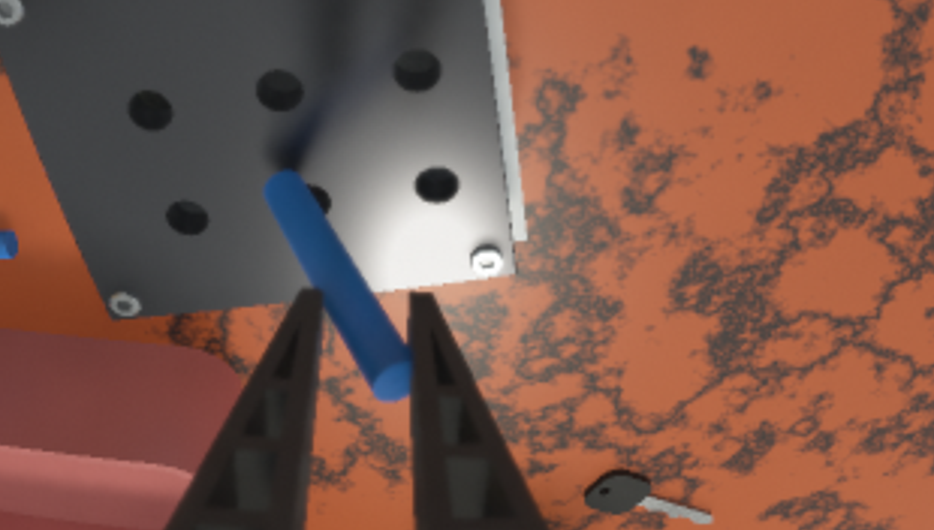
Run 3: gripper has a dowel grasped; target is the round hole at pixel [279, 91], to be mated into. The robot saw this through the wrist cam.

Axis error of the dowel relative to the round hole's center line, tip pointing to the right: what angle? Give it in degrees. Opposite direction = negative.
-22.8
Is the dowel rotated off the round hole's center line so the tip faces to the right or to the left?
Left
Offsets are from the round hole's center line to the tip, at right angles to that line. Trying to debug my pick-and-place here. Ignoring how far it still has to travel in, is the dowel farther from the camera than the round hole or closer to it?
Farther
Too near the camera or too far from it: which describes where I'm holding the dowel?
Too far from it.
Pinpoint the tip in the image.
(283, 188)
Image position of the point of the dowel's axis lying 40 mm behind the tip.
(371, 338)
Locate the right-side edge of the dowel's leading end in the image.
(303, 188)
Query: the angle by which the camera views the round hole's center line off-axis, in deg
30.0 deg
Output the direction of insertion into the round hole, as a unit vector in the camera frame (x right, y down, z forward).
[-0.05, -0.53, 0.84]
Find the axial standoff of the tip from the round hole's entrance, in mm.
4 mm
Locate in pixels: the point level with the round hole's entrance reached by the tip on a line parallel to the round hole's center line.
(286, 174)
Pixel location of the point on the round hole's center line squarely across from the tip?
(276, 104)
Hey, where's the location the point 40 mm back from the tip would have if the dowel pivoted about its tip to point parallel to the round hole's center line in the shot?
(256, 354)
